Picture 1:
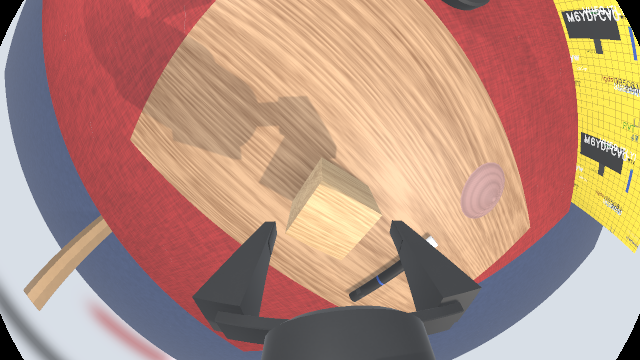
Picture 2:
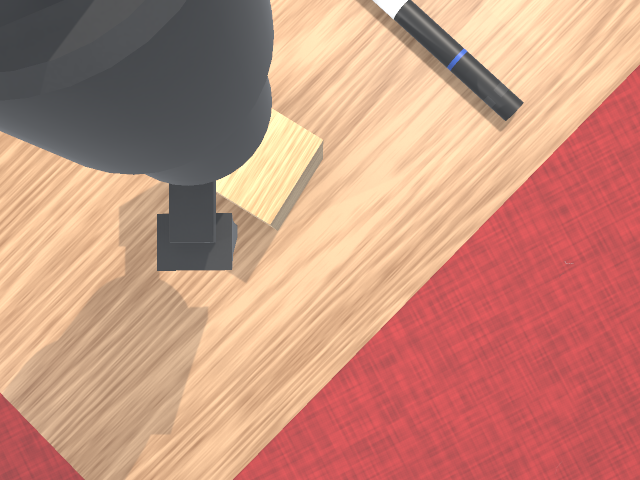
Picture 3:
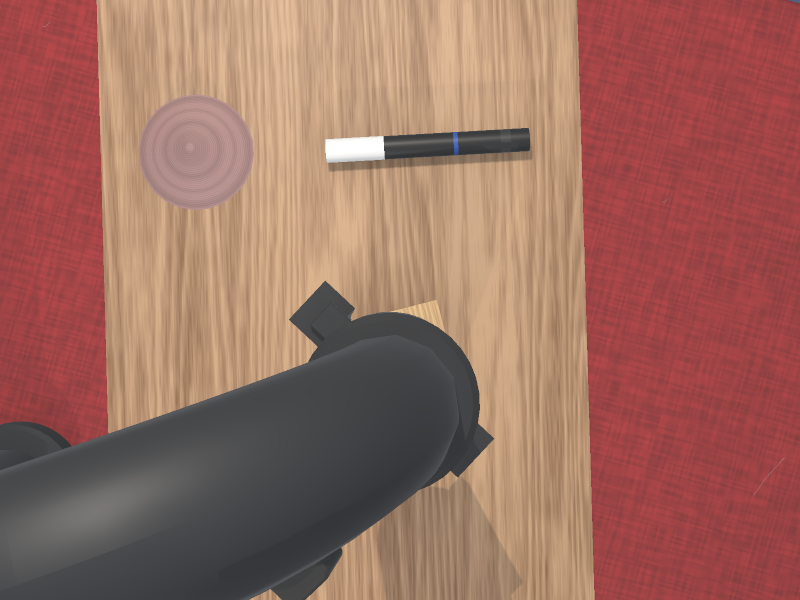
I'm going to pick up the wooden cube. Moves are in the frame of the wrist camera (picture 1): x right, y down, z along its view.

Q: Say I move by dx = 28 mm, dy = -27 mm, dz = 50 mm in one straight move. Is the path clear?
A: No.

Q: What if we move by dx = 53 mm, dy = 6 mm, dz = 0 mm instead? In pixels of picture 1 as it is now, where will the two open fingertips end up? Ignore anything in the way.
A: [352, 236] and [450, 229]

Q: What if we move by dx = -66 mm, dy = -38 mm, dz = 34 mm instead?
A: [213, 174] and [300, 173]

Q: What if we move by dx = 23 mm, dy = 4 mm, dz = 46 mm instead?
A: [312, 220] and [397, 218]

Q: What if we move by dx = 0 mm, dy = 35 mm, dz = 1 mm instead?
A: [278, 272] and [387, 270]
